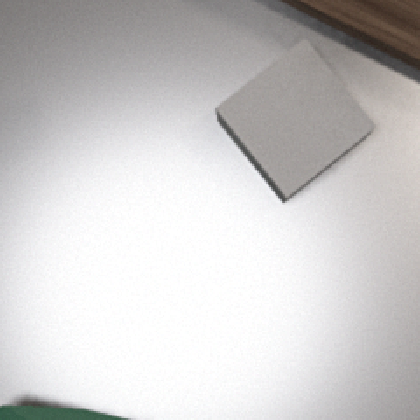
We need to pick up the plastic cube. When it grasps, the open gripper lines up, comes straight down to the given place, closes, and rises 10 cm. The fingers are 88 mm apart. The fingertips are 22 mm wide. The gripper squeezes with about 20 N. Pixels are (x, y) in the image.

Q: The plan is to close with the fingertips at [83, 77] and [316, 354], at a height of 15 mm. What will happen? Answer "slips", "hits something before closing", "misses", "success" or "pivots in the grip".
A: misses
